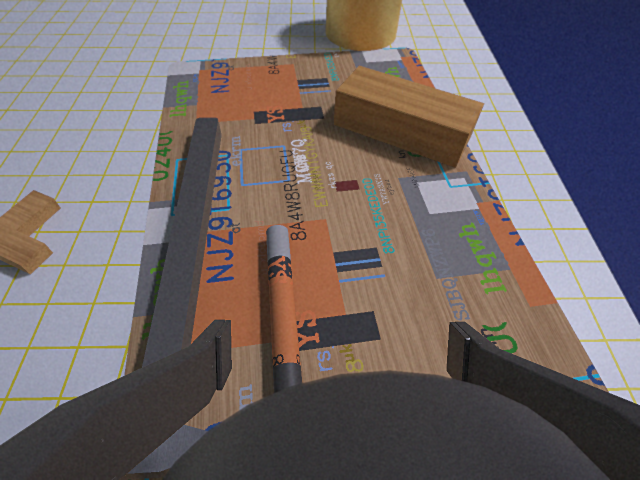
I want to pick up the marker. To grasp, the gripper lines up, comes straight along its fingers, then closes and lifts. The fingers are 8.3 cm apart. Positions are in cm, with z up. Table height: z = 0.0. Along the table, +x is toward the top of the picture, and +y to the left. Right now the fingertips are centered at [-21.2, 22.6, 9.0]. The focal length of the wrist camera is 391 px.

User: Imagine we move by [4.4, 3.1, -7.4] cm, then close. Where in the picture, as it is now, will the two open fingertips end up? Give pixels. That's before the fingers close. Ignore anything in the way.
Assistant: [210, 321] and [348, 322]

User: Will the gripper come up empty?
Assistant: No
